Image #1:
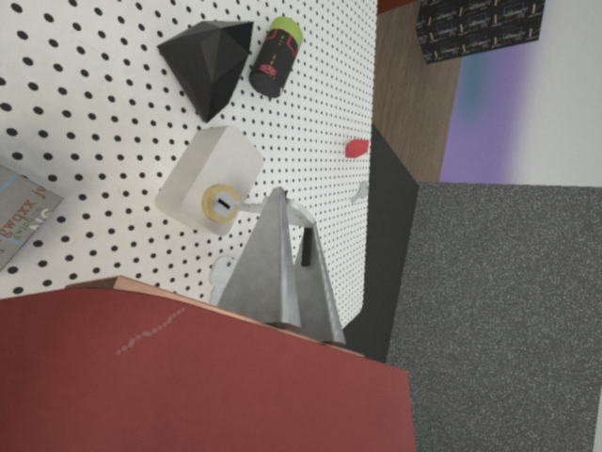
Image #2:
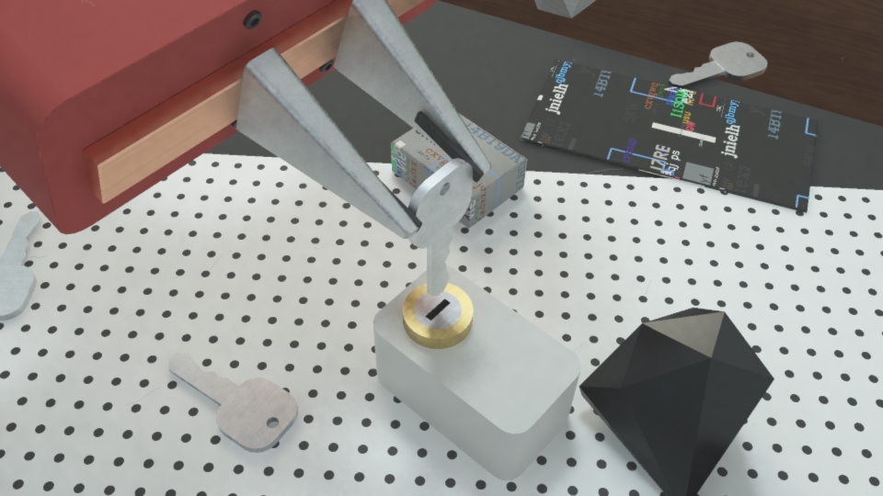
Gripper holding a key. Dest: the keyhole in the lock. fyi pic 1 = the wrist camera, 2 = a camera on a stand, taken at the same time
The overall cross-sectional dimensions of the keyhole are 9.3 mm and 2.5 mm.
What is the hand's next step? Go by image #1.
It's lined up and straight, so slide it straight in.
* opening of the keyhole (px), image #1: (224, 204)
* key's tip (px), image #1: (235, 205)
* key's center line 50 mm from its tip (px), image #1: (308, 215)
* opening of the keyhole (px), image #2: (437, 309)
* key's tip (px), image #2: (438, 291)
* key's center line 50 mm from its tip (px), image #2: (441, 174)
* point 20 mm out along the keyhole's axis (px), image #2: (438, 269)
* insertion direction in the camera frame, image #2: [-0.02, 0.64, 0.77]
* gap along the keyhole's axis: 10 mm
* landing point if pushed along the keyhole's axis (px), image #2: (438, 310)
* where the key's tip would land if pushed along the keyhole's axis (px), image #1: (224, 203)
